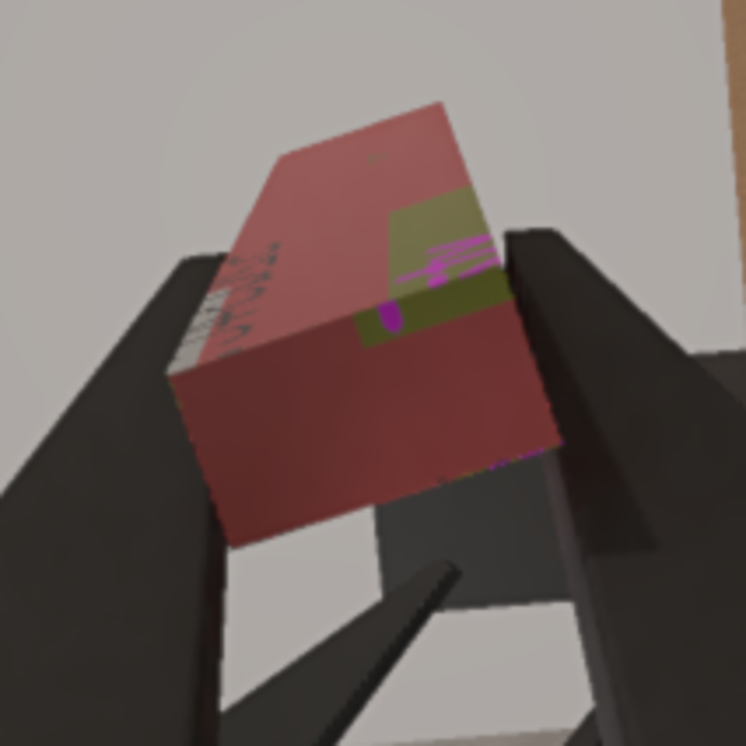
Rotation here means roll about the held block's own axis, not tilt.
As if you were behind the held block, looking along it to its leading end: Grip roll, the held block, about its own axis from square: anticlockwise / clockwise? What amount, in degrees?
14° anticlockwise
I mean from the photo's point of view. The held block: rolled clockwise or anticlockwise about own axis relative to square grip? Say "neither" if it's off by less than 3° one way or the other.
Anticlockwise
